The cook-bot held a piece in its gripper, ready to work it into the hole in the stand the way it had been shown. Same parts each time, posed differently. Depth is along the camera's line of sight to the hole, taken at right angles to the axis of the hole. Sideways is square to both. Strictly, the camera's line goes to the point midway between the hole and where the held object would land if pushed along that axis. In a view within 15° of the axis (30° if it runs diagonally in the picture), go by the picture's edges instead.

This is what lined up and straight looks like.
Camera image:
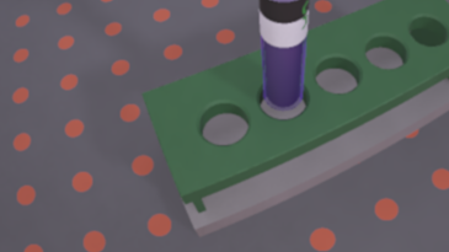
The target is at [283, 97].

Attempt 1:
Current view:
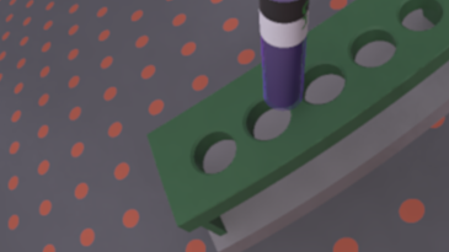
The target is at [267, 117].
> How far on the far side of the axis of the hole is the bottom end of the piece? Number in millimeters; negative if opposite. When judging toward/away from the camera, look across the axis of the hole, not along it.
1.6
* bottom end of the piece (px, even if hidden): [283, 96]

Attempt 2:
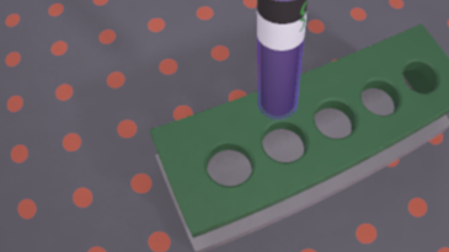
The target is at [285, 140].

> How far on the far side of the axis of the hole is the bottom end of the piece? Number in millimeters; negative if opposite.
3.7

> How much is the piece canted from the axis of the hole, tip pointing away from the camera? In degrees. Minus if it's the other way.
-8
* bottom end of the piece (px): [277, 105]

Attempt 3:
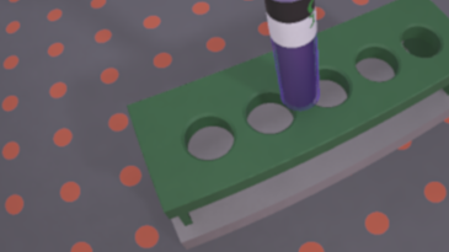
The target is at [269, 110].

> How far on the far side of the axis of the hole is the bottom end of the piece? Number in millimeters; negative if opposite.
5.2

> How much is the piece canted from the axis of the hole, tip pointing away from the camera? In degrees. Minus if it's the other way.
0
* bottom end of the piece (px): [300, 96]

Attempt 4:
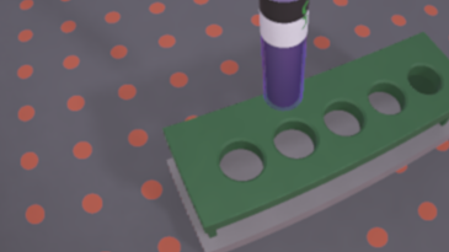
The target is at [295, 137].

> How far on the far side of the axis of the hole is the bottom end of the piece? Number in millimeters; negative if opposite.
2.8

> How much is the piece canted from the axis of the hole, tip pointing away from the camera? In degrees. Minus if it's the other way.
2
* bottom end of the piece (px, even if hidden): [283, 96]

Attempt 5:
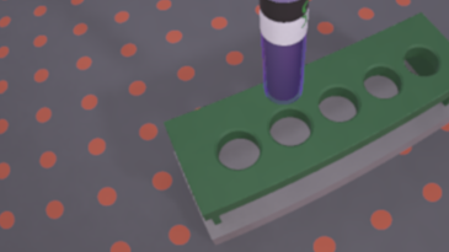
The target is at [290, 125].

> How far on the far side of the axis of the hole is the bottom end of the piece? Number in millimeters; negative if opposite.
1.7

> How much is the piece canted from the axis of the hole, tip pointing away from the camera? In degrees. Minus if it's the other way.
1
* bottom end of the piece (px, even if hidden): [283, 89]

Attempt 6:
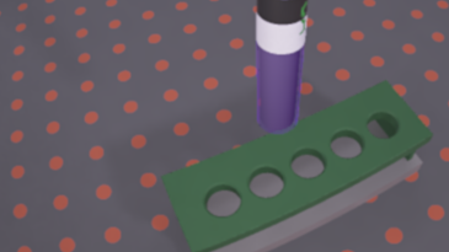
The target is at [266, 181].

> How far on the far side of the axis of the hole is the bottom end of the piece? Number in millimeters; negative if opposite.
-8.7

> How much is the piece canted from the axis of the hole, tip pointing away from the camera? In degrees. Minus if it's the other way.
-7
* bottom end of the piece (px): [277, 120]

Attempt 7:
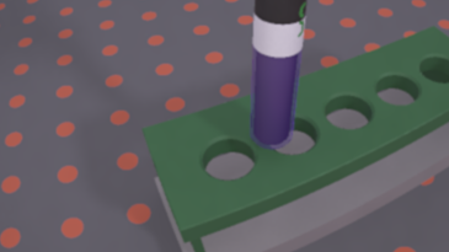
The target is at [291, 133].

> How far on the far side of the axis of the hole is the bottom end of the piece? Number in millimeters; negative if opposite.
-3.8

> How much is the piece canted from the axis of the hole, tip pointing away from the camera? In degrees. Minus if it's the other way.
-5
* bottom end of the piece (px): [271, 135]
